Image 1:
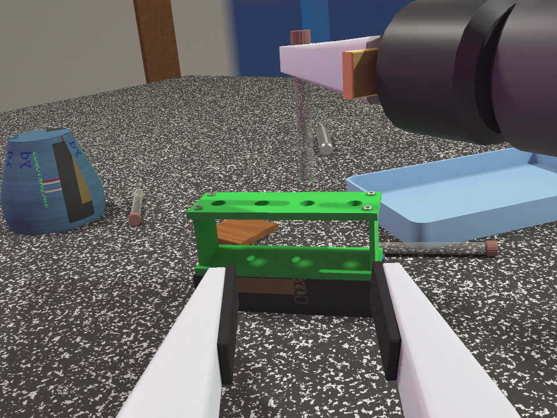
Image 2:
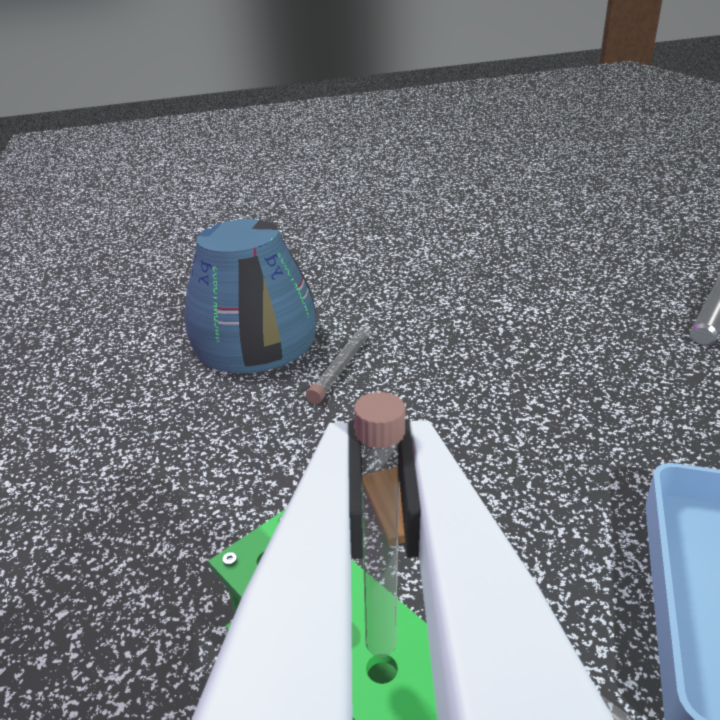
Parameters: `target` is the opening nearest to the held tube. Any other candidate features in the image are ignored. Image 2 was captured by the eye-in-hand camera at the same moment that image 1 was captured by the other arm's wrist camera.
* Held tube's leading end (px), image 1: (306, 181)
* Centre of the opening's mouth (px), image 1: (307, 203)
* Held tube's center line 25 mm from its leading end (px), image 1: (305, 138)
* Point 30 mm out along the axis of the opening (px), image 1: (303, 153)
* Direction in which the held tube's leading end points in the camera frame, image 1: [0.06, 0.94, 0.33]
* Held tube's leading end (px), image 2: (380, 644)
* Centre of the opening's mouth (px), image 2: (381, 668)
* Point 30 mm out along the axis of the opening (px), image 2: (378, 603)
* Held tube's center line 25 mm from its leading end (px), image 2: (380, 586)
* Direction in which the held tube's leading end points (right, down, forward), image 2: [0.03, 0.84, 0.55]
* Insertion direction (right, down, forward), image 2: [0.06, 0.83, 0.55]
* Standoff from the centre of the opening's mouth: 13.3 mm
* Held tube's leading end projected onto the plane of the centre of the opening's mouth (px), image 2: (382, 671)
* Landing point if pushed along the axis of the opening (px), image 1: (308, 203)
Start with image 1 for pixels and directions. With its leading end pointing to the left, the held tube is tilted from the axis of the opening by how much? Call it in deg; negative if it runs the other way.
1
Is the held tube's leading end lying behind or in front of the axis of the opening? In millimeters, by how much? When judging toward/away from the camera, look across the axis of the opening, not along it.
0.8 mm in front
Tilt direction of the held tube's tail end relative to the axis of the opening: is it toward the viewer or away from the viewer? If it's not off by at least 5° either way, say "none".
none
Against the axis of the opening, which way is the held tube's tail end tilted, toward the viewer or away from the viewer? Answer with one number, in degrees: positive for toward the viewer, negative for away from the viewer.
-1
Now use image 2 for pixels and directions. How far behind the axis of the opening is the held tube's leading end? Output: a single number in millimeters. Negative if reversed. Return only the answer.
-1.0
